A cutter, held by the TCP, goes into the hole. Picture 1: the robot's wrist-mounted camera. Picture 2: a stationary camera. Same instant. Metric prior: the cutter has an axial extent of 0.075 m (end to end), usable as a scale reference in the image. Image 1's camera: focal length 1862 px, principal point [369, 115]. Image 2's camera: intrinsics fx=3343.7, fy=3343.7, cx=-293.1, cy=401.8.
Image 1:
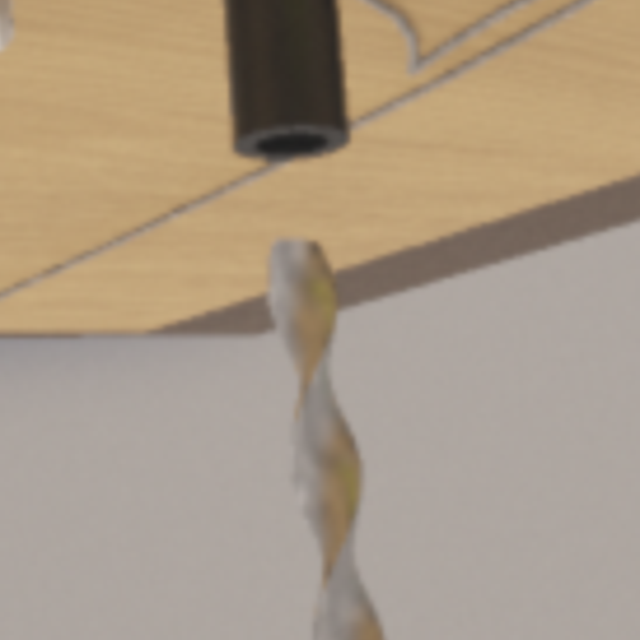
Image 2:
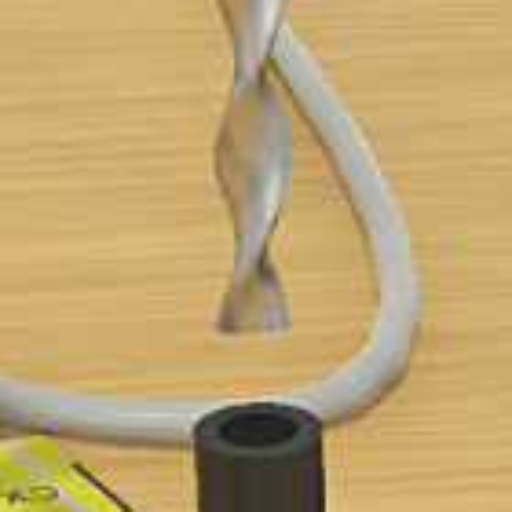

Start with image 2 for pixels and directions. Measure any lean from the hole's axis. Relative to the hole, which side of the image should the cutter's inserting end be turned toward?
Right
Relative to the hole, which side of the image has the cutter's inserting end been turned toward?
Left
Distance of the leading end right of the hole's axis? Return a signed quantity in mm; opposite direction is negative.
-0.1
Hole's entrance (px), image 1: [291, 144]
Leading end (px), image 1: [296, 243]
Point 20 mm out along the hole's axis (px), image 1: [306, 349]
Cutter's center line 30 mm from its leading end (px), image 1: [339, 566]
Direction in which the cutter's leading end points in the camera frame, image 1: [-0.14, -0.94, 0.30]
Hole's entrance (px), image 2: [257, 429]
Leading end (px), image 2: [252, 328]
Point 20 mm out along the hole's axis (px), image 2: [249, 218]
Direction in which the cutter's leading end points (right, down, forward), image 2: [0.07, 0.93, 0.37]
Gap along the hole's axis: 9.8 mm
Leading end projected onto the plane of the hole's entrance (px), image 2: [256, 430]
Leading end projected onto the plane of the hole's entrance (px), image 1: [289, 144]
